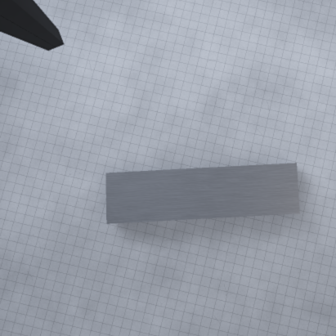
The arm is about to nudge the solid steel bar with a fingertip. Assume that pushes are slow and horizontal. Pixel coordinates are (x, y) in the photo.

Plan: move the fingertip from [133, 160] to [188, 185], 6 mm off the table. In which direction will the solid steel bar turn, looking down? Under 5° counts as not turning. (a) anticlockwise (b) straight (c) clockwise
a
